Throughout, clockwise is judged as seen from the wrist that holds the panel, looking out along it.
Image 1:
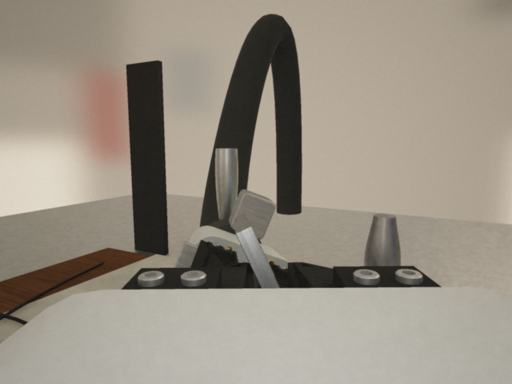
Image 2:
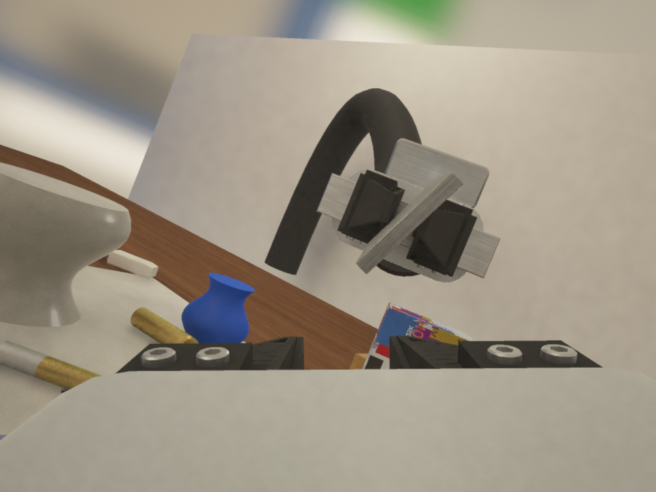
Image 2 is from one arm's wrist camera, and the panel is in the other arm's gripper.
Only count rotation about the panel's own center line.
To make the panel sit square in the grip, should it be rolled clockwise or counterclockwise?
Clockwise
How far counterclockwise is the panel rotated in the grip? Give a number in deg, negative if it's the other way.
24
